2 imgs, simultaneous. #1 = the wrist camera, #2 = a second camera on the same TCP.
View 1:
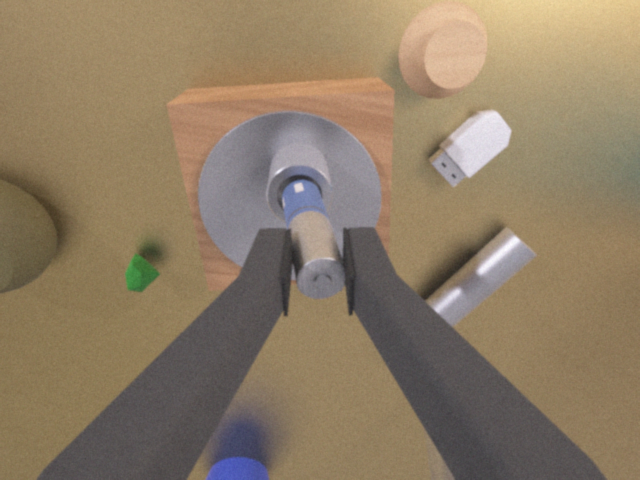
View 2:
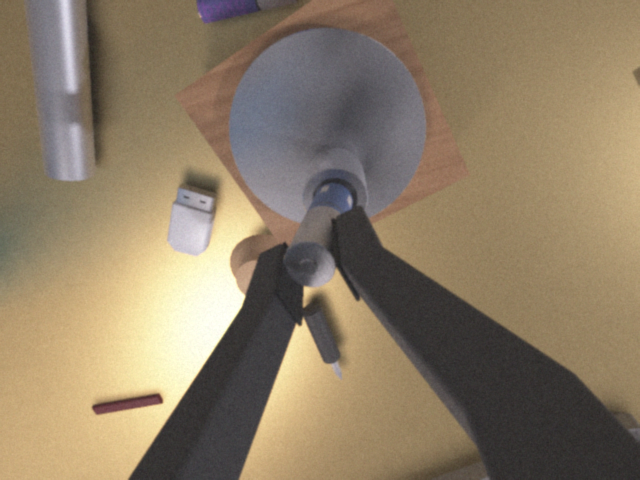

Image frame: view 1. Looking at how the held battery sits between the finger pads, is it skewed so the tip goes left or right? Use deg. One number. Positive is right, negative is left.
-8.1
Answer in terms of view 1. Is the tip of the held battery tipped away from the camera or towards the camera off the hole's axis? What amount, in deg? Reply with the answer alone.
4.1° towards
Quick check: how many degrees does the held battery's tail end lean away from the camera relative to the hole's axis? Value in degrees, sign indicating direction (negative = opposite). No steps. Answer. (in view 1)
4.1
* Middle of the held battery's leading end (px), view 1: [301, 197]
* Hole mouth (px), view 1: [299, 196]
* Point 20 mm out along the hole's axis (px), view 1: [300, 219]
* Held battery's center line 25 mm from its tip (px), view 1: [310, 232]
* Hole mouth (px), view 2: [335, 199]
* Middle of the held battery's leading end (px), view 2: [333, 201]
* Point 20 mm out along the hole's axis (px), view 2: [334, 221]
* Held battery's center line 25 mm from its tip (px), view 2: [323, 227]
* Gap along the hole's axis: 0.9 mm
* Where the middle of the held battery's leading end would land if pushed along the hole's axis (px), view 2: [333, 200]
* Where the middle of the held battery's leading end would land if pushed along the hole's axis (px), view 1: [301, 196]
